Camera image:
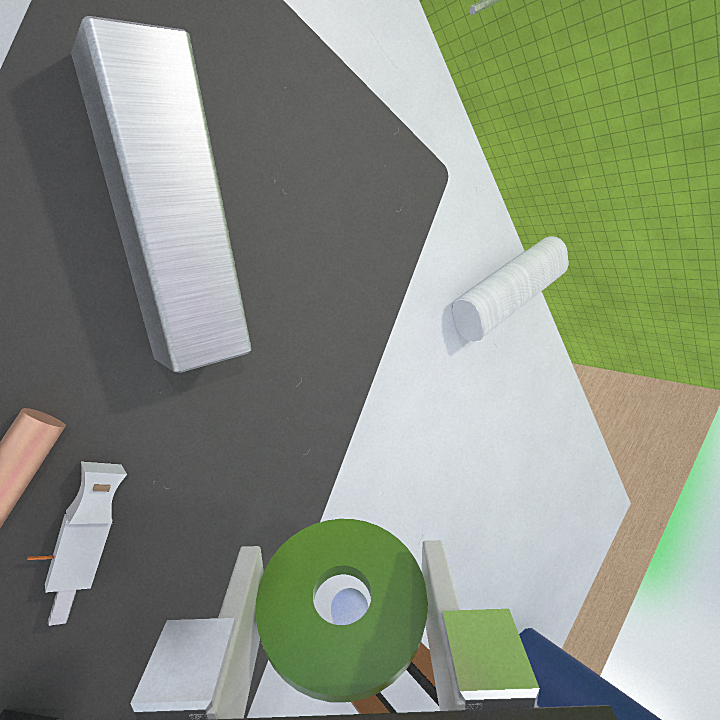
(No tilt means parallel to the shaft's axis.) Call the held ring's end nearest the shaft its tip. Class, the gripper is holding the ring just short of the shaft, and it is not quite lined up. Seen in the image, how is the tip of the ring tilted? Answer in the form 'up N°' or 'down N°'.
down 9°

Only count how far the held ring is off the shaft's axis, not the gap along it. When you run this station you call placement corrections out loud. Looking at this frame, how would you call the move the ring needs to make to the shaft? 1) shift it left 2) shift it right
2
